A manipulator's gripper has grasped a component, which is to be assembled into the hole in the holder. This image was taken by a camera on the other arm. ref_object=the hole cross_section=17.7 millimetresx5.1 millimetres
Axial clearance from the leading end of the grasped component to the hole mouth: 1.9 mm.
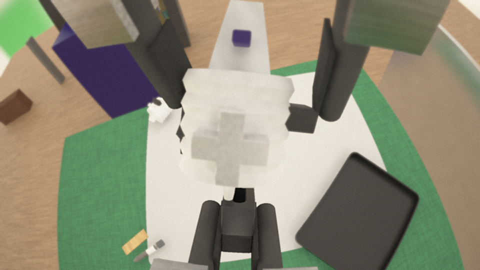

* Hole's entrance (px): (239, 192)
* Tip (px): (229, 192)
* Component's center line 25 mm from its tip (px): (234, 131)
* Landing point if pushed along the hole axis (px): (229, 196)
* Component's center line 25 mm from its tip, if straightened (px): (231, 131)

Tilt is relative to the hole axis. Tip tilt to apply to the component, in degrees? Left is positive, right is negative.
-3°

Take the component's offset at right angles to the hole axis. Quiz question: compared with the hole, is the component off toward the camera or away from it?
Toward it

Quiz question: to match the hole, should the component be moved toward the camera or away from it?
Away from it

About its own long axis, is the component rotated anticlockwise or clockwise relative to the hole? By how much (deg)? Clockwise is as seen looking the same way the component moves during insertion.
1° clockwise

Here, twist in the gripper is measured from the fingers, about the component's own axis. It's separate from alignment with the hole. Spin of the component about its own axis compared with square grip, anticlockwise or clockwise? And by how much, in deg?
10° anticlockwise
